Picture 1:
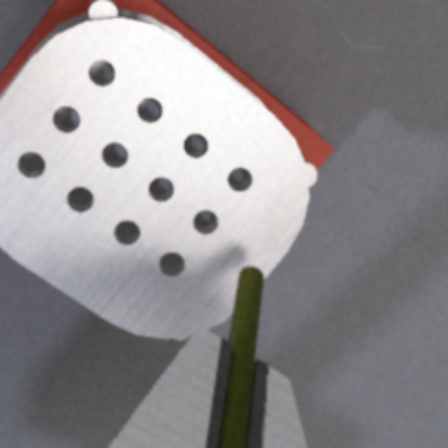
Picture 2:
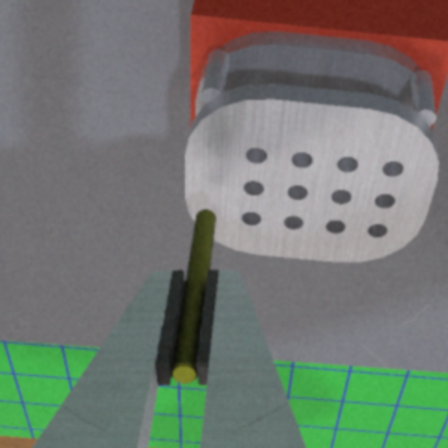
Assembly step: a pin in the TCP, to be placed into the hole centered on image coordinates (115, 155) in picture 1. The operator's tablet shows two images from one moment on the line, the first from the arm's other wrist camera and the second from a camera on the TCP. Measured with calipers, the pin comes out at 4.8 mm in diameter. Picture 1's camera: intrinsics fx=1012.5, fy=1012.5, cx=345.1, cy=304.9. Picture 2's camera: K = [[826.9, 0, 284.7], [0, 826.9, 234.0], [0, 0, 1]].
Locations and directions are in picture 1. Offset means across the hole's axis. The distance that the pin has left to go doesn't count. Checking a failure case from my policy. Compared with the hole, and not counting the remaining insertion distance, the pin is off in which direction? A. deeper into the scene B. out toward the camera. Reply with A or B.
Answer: A
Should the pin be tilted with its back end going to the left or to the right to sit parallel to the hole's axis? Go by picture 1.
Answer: Right
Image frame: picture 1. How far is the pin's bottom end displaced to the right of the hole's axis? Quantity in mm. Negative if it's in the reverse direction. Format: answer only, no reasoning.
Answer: 18
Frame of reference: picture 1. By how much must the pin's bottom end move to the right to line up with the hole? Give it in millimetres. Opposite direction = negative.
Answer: -18
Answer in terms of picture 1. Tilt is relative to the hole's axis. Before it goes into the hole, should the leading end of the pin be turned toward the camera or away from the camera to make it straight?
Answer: away
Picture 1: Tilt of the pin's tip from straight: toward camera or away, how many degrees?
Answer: Toward, 8°
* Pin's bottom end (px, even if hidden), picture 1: (251, 275)
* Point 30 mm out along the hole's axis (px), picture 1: (118, 194)
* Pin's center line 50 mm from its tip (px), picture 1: (228, 444)
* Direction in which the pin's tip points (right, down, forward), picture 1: [-0.01, -0.52, 0.85]
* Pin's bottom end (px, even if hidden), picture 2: (206, 217)
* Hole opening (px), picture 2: (341, 196)
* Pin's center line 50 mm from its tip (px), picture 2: (186, 356)
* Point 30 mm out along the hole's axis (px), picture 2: (340, 292)
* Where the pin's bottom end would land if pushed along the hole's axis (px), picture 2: (211, 181)
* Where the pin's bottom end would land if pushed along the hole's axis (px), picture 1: (242, 256)
